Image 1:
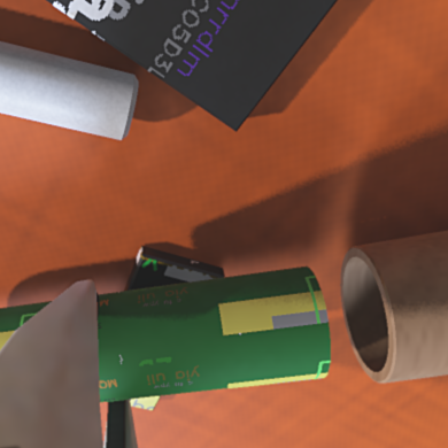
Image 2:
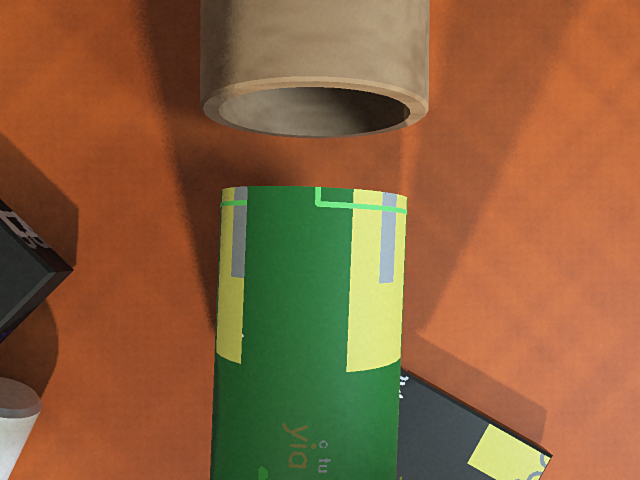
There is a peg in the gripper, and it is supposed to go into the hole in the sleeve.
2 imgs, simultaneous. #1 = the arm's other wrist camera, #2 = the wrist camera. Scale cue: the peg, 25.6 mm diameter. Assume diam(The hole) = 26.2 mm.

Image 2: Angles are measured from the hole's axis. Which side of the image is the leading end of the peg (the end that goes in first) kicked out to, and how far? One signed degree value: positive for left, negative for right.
-2°
